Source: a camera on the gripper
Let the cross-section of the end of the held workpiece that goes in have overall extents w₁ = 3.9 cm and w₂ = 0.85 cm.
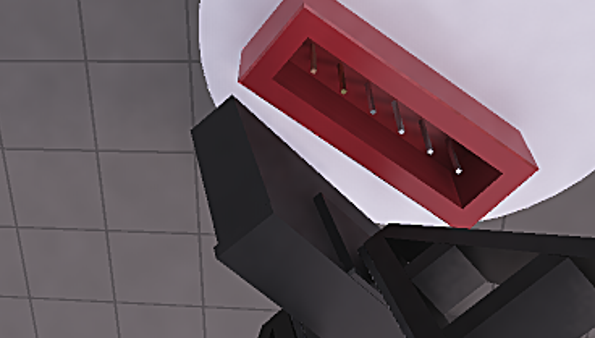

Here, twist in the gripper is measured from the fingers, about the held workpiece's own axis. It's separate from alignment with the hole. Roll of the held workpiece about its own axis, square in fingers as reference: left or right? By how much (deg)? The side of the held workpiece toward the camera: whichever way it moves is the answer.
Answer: left, 3°

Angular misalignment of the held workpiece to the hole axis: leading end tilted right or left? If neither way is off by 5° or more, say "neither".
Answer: left

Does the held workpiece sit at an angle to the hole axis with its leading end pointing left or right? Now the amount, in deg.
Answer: left, 13°

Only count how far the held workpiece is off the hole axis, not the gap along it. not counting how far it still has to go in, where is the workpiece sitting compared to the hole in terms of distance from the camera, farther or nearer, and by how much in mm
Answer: farther, 4.8 mm

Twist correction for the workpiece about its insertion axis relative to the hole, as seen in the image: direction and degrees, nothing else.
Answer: counterclockwise 13°

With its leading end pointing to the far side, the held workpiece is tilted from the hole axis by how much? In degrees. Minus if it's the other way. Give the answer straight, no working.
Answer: -5

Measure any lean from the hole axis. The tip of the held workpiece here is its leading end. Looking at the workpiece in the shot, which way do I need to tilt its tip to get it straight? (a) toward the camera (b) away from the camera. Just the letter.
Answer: b

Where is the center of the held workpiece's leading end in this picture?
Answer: (292, 182)

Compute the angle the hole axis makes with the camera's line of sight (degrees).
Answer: 31°

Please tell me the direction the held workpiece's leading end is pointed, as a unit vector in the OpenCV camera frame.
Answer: [-0.11, -0.48, 0.87]

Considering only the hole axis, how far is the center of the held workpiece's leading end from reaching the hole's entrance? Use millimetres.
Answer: 6.7 mm

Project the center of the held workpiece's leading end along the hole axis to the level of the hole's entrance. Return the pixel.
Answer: (292, 160)

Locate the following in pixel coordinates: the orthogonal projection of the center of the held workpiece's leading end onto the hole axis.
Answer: (393, 148)
